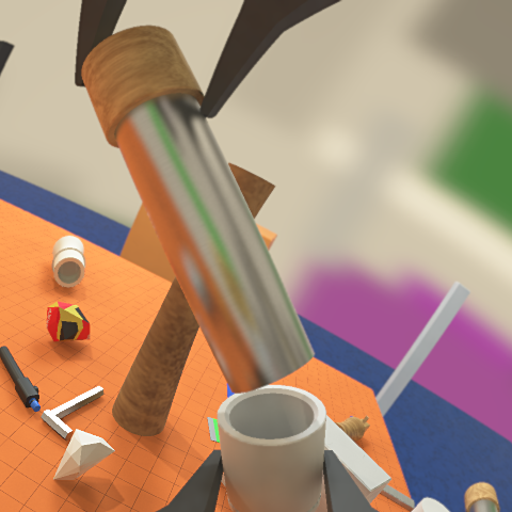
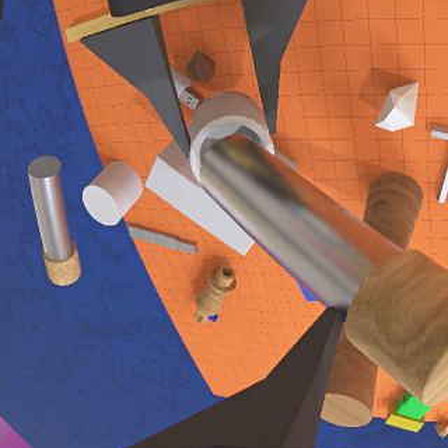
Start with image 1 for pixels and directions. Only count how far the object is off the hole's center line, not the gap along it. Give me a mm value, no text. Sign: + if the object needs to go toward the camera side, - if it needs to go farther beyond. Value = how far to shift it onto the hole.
-3.0

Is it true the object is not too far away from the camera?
Yes

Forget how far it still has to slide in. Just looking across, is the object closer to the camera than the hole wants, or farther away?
closer

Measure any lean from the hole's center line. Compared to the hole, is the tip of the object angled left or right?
Right.

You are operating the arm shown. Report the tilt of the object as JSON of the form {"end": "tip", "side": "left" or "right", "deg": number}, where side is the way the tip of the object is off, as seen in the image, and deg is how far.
{"end": "tip", "side": "right", "deg": 23}

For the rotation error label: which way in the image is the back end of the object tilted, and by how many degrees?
Left, 23°

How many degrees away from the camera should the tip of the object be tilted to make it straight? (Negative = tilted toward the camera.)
13°
